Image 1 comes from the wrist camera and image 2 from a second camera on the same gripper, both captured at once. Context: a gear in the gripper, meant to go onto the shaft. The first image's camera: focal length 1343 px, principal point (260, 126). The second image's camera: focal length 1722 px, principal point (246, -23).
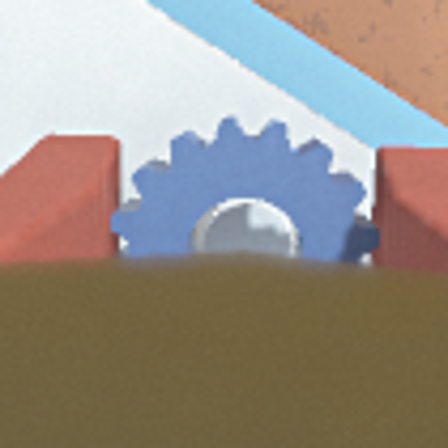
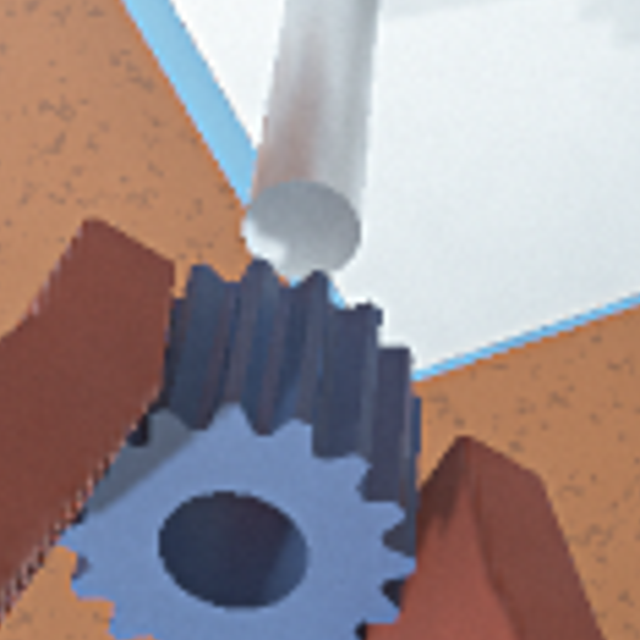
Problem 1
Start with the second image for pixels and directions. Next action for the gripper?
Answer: Move the gear 2 mm to the right and 3 mm toward the viewer. Then push it straight on.
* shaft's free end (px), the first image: (247, 246)
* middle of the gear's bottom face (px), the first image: (245, 236)
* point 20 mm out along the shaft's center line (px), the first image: (243, 266)
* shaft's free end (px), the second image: (302, 230)
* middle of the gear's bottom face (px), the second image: (261, 392)
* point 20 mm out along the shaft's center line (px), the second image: (285, 357)
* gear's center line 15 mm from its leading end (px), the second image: (240, 510)
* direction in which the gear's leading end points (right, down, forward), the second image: [0.12, -0.42, 0.90]
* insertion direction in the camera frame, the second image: [0.10, -0.43, 0.90]
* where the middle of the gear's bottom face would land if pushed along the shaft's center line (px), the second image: (281, 255)
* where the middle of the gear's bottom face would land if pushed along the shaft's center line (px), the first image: (249, 219)
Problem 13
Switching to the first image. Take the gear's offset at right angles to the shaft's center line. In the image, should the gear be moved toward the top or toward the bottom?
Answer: Bottom
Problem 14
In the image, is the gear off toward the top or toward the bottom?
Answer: Top
